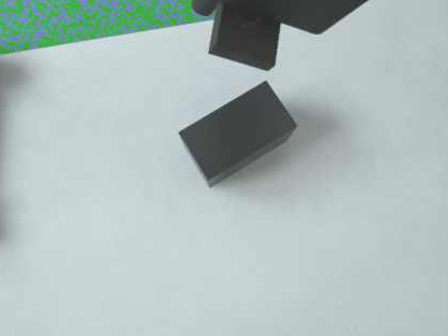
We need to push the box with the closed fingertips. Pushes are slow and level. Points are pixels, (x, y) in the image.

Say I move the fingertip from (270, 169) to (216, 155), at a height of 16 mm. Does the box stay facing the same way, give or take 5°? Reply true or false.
false
